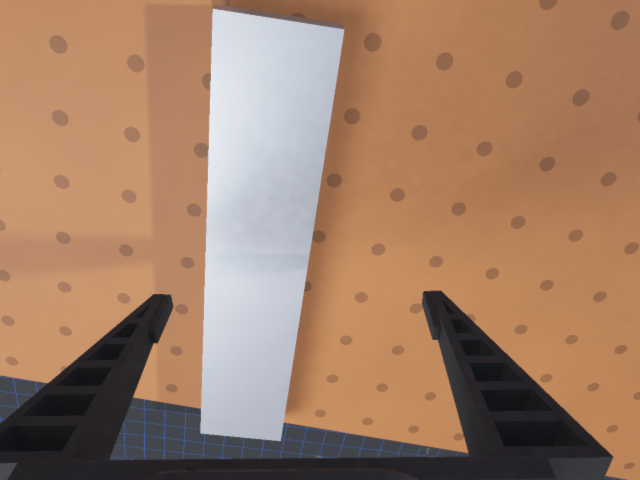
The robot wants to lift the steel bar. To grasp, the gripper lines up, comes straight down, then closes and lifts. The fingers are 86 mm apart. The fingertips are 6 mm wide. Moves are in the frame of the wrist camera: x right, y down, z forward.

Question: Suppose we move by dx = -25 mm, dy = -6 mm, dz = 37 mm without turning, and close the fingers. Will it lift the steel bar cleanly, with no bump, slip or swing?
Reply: Yes
